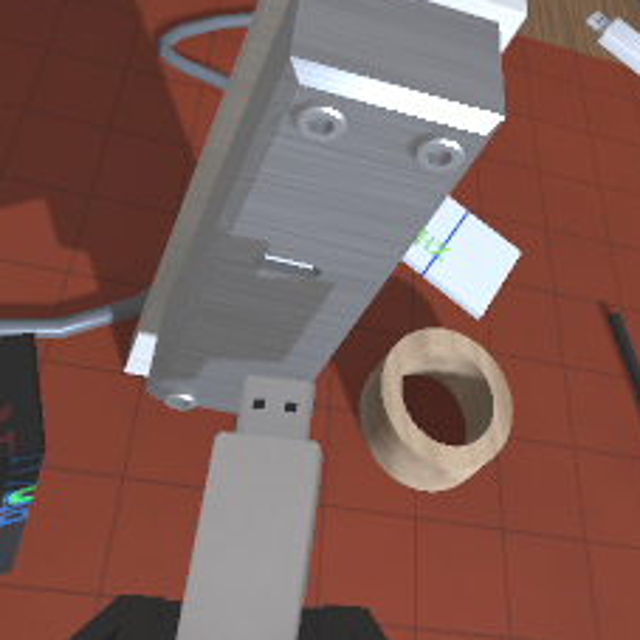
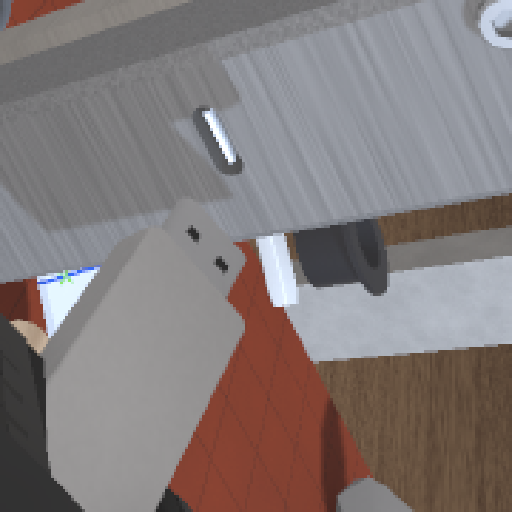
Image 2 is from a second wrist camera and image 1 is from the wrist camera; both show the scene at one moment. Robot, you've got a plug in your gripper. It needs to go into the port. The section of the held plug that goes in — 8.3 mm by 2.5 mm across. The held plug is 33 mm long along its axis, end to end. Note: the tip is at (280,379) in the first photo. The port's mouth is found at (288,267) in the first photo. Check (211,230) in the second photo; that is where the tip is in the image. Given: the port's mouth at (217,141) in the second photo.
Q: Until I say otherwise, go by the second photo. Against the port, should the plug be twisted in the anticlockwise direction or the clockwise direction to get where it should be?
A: clockwise
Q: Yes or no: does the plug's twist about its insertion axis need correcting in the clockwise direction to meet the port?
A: Yes
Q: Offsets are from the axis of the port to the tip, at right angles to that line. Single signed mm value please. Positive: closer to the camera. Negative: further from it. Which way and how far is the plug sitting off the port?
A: 2
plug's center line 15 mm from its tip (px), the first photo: (257,520)
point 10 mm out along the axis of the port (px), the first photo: (279,337)
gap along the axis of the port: 0.017 m
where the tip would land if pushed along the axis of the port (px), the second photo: (247,133)
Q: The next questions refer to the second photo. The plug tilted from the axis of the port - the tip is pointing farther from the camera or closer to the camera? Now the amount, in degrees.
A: 6° closer
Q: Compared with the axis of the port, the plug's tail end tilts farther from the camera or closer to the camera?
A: farther
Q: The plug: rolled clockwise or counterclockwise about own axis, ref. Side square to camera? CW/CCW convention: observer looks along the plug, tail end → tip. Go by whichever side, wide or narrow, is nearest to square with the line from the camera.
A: clockwise
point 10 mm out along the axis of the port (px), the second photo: (195,194)
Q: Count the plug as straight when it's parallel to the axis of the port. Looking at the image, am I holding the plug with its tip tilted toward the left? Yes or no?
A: No
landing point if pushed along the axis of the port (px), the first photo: (295,253)
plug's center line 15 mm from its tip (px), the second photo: (142,346)
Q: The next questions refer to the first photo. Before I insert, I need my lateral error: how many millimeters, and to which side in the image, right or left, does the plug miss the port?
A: 1 mm, right
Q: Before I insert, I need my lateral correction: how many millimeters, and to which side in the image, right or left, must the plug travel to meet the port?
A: 1 mm, left
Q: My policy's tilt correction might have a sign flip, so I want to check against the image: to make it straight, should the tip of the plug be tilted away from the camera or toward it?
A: The tip should be tilted away from the camera.
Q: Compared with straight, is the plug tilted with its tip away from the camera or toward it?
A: It's tilted with its tip toward the camera.
